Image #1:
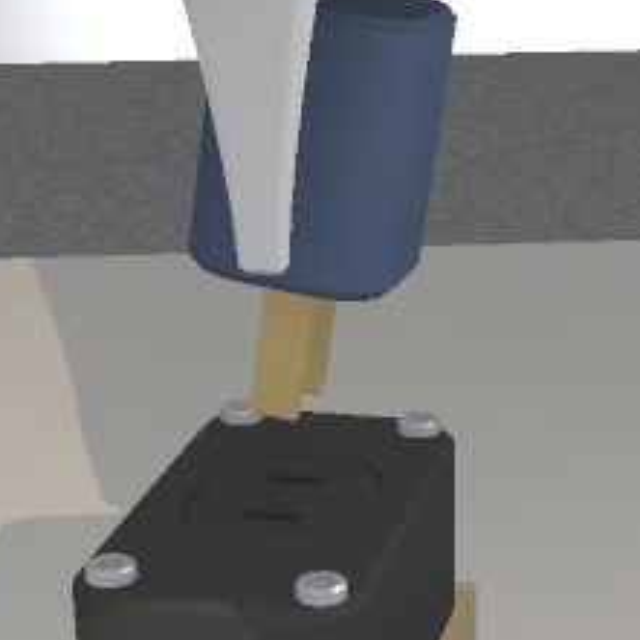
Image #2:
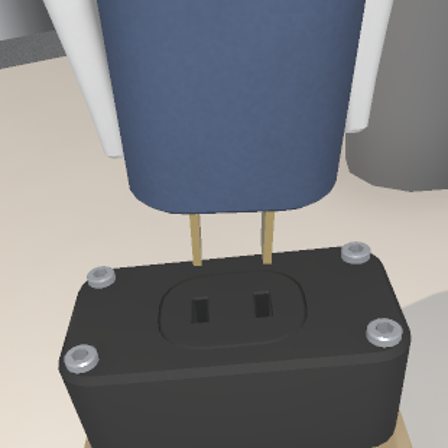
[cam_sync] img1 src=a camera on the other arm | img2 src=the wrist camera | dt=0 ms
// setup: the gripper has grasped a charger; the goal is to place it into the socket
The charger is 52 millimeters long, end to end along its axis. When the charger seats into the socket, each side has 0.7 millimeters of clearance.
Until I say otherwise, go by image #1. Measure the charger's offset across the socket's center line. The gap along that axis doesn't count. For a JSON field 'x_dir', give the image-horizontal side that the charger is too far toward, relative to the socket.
right

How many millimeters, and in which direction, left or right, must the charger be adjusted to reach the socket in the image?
0.8 mm, left

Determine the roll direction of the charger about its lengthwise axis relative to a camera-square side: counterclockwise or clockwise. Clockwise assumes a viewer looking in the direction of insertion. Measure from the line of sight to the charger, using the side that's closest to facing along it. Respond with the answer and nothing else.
clockwise

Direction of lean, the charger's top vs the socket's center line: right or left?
right

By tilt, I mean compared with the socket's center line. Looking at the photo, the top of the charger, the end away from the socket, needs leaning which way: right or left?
left

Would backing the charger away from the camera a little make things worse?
Yes

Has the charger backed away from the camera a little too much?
Yes

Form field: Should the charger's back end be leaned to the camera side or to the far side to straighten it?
The back end should be leaned 2° to the camera side.

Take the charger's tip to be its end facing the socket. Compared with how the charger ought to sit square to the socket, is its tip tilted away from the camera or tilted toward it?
Toward it
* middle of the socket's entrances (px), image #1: x=283, y=496
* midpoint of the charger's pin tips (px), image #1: x=286, y=403
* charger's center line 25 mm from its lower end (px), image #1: x=312, y=215
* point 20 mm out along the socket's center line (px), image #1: x=278, y=351
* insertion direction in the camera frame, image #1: [0.00, 0.91, 0.41]
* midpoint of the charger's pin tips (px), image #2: x=231, y=254
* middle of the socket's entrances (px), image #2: x=231, y=306
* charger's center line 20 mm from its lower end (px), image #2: x=231, y=158
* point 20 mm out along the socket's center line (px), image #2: x=221, y=219
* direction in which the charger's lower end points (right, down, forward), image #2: [0.03, 0.63, 0.78]
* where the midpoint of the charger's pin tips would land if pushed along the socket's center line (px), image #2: x=237, y=307
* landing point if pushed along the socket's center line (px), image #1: x=289, y=493
